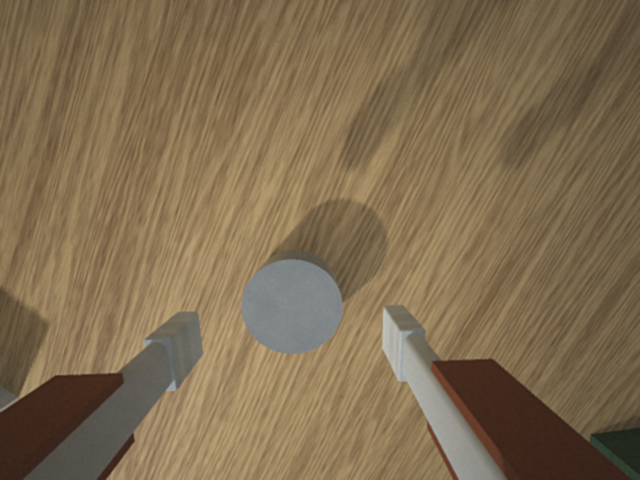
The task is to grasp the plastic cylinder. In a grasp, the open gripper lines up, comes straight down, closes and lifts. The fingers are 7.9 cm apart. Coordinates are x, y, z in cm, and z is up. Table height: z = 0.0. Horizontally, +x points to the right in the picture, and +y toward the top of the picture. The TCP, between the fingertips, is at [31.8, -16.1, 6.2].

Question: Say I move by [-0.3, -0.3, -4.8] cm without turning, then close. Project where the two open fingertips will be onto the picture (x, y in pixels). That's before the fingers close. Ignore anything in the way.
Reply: [232, 294] and [354, 290]

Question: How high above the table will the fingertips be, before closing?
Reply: 1.5 cm

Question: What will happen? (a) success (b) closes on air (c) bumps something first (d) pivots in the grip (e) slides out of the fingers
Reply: a
